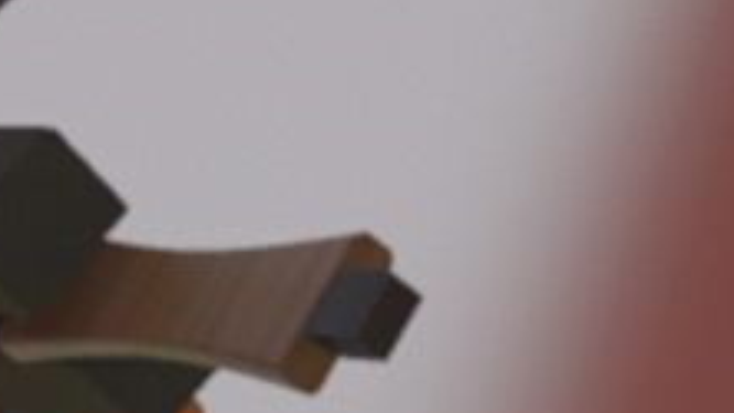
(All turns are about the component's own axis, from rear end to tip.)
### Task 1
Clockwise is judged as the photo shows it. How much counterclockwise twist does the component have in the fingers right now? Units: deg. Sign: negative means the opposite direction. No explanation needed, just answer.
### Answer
+11
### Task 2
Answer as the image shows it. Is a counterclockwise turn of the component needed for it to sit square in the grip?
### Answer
No
